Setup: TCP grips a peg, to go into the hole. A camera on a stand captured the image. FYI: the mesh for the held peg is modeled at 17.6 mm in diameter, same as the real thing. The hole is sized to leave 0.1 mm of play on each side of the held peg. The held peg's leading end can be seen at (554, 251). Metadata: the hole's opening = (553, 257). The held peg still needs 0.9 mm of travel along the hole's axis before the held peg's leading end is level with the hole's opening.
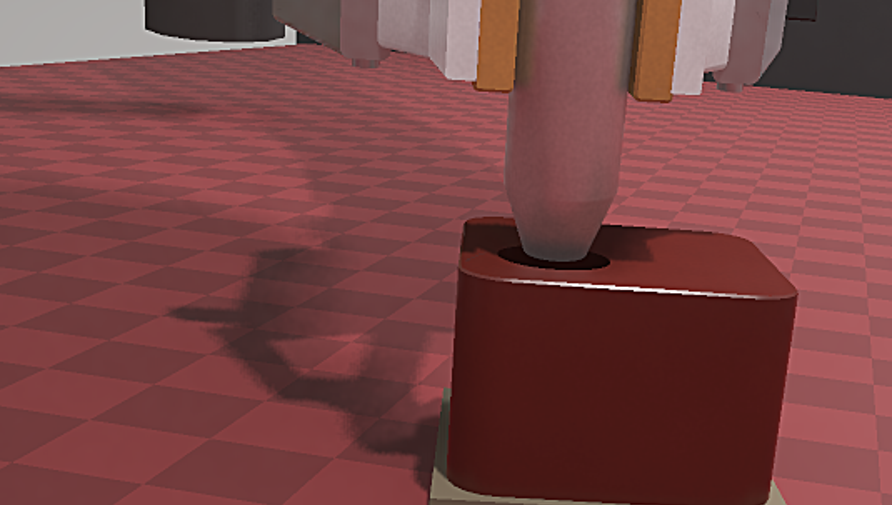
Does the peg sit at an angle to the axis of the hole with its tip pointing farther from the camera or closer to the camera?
Farther
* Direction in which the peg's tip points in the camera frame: [-0.08, 0.91, 0.40]
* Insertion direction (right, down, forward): [-0.08, 0.94, 0.32]
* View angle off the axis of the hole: 78 degrees
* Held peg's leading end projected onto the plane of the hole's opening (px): (554, 257)
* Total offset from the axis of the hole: 0.1 mm
